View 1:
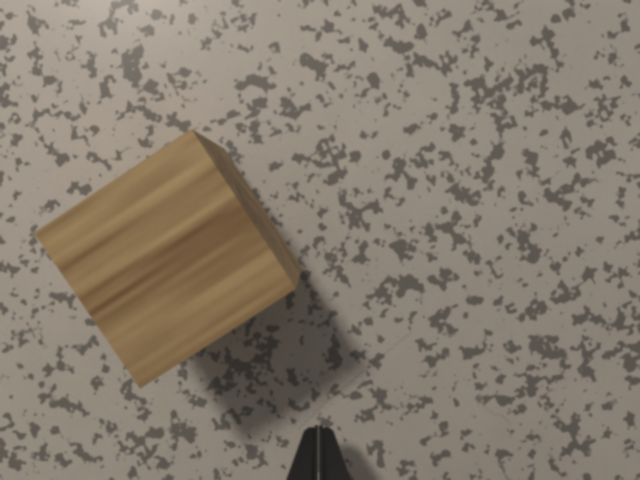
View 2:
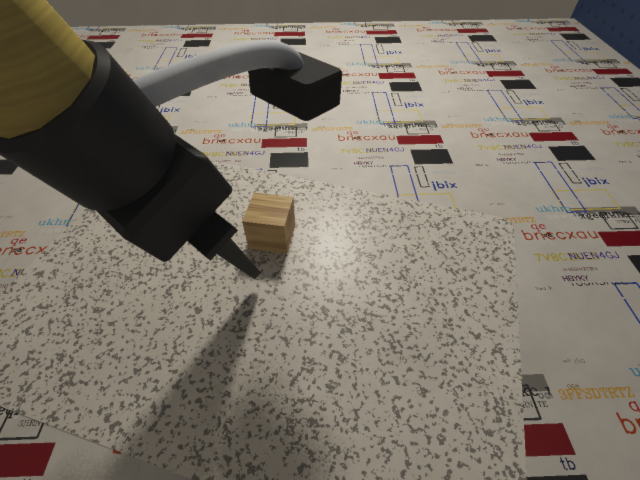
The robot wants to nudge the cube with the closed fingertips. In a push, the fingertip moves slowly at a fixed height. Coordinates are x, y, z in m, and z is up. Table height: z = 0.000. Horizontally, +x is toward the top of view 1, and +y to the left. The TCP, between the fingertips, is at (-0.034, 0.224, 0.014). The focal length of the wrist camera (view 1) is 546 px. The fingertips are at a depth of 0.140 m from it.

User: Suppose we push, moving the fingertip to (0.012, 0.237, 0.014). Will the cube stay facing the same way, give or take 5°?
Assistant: No
